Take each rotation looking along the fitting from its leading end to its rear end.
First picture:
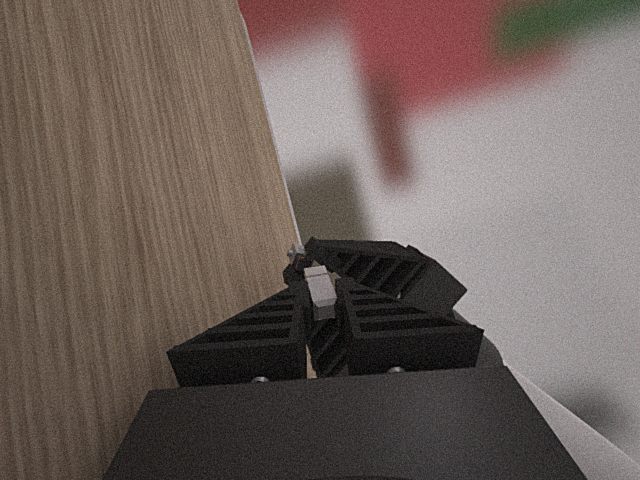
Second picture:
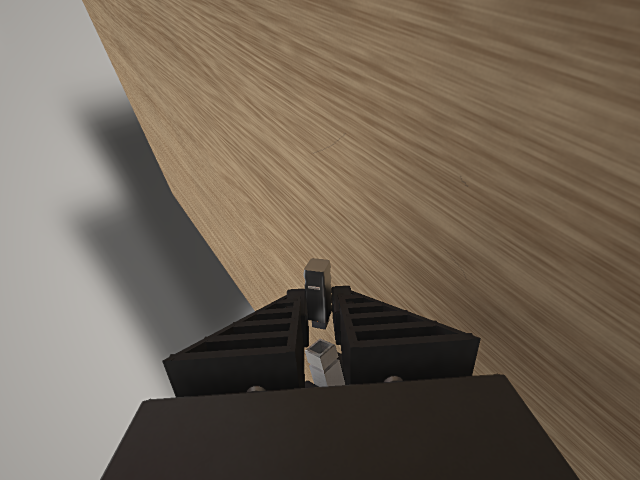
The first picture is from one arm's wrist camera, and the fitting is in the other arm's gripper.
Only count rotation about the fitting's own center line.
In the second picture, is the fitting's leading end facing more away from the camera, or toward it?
away

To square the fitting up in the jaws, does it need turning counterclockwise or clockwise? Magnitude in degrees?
clockwise, 19°
